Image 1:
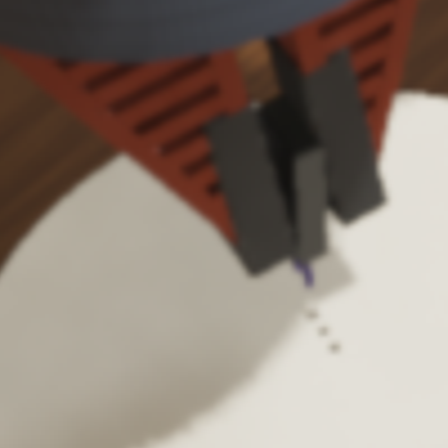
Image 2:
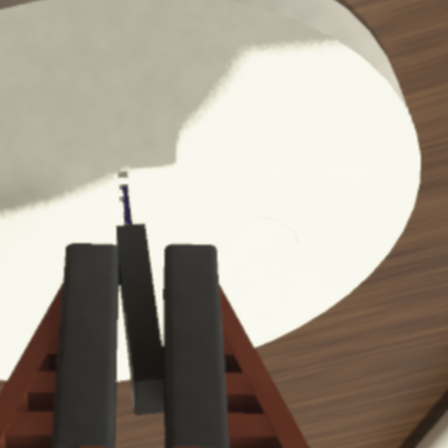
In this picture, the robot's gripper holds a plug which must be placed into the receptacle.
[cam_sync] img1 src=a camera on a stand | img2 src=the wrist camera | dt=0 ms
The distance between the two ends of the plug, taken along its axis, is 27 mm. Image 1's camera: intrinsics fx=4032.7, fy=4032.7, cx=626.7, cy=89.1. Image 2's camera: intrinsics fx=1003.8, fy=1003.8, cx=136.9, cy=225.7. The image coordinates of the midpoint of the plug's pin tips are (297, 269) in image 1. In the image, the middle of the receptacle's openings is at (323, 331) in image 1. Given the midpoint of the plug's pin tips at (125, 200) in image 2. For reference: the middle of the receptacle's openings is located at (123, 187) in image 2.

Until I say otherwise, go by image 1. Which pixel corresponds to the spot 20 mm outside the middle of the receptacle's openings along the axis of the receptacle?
(318, 228)
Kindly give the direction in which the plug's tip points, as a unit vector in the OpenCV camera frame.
[-0.04, 0.60, 0.80]
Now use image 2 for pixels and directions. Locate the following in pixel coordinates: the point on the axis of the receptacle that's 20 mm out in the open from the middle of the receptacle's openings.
(139, 317)
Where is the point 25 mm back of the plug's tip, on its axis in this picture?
(148, 380)
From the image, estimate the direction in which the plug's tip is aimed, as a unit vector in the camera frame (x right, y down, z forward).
[-0.11, -0.80, 0.59]
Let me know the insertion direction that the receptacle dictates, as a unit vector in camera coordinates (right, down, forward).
[-0.11, -0.80, 0.59]
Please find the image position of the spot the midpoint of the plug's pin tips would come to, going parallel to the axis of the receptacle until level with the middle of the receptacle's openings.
(120, 163)
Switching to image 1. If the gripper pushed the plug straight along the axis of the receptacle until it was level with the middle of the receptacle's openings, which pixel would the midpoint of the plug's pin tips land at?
(298, 300)
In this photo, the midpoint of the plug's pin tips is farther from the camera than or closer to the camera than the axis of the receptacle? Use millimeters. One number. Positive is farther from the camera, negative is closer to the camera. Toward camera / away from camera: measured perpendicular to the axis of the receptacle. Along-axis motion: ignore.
4
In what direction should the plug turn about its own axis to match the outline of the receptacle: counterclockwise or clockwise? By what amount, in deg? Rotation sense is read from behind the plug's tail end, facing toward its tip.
0°
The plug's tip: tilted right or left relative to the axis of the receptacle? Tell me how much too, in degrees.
0°
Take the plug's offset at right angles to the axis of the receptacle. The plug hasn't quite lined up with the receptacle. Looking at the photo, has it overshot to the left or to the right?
It has overshot to the left.
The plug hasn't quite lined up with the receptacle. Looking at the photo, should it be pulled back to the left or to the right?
It should be pulled back to the right.
